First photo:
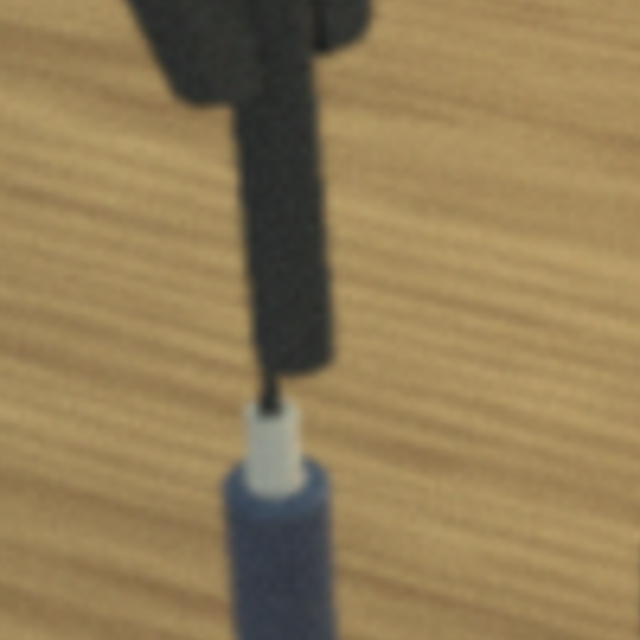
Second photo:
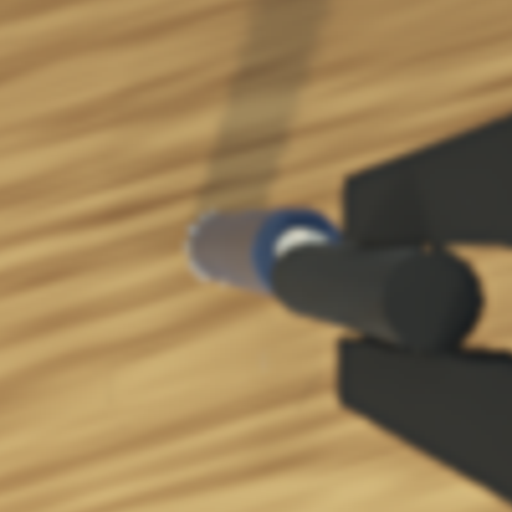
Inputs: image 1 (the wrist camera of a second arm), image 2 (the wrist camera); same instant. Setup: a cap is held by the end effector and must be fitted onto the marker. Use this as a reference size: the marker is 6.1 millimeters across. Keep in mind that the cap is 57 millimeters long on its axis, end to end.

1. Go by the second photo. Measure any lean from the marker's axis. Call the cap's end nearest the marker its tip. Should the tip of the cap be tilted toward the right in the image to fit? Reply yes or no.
yes

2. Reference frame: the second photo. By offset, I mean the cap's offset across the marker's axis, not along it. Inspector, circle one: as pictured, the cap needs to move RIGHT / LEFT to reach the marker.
Right

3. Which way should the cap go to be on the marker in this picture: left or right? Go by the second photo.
right

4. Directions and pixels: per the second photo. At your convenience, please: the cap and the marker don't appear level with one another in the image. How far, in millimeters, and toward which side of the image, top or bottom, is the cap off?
Toward the bottom, 3 mm

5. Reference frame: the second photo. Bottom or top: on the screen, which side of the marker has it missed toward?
bottom

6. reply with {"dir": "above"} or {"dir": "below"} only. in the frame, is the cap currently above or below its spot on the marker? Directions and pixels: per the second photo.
{"dir": "below"}
